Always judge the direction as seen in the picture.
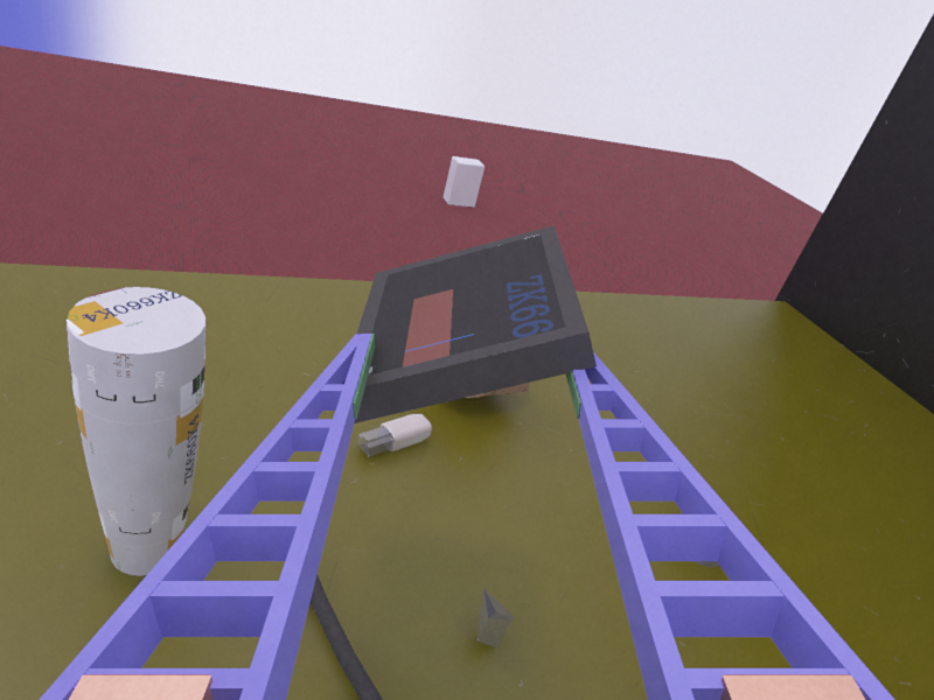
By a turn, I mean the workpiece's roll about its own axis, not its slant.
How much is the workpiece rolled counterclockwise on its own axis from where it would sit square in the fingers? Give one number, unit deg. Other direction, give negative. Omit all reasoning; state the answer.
15.9
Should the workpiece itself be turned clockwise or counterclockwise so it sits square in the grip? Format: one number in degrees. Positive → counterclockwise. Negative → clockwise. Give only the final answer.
-15.9
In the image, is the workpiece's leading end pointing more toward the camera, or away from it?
Away
